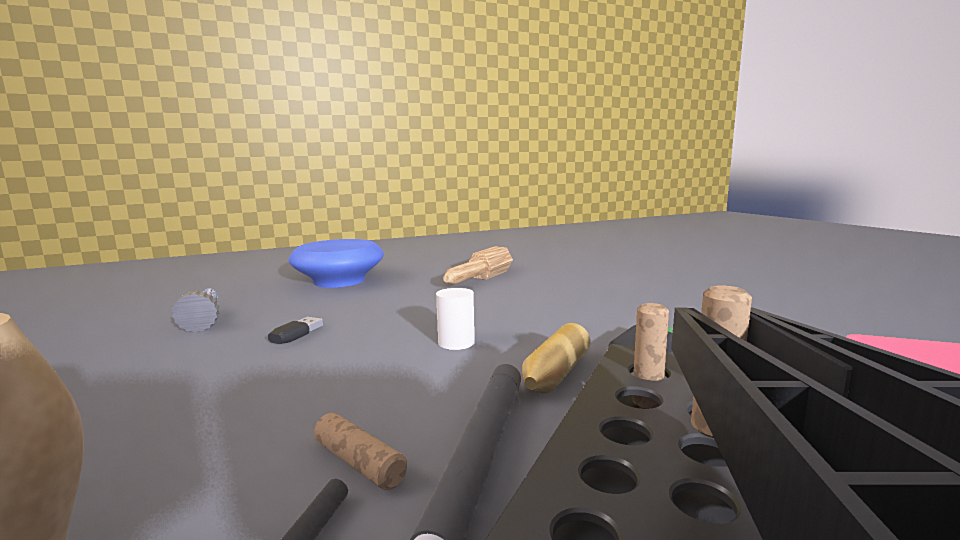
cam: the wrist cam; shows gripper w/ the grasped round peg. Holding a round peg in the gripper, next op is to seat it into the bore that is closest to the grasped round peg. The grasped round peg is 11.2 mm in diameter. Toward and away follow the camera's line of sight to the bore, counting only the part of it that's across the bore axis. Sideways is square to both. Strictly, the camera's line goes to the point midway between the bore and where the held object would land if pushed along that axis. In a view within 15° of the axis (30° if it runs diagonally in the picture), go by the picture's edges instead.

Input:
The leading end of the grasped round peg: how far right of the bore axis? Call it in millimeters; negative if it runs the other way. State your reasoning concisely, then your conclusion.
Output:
Leading end at [712, 429], bore at [708, 449]
Gap along the axis ≈ 6.8 mm
Pushed straight in, it lands at [710, 451]
Its miss has a component of 2.1 px right
Scale that way ≈ 4.03 px/mm
Offset = 2.1 / 4.03 = 0.5 mm
Final answer: +0.5
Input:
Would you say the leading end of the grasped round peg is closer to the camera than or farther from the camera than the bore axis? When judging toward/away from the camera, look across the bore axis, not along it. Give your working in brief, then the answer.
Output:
Leading end at [712, 429], bore at [708, 449]
Gap along the axis ≈ 6.8 mm
Pushed straight in, it lands at [710, 451]
Its miss has a component of 2.0 px closer to the camera
Scale that way ≈ 1.91 px/mm
Offset = 2.0 / 1.91 = 1.0 mm
Final answer: Closer
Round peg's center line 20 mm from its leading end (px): [719, 362]
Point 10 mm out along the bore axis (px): [711, 417]
